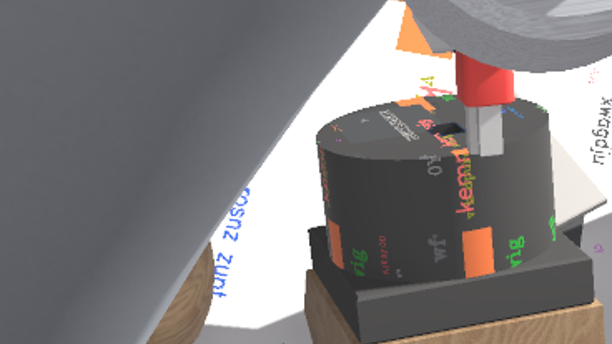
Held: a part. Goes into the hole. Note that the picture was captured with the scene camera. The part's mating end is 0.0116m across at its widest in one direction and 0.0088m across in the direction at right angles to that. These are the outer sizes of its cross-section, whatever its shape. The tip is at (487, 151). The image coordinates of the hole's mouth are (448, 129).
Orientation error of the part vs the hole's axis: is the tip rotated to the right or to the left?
Left
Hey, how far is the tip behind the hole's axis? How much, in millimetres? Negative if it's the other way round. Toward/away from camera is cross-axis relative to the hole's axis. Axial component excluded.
-38.8
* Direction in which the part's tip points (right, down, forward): [0.08, 0.94, 0.34]
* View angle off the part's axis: 75.5 degrees
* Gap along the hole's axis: 3.1 mm
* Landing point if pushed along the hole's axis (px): (488, 161)
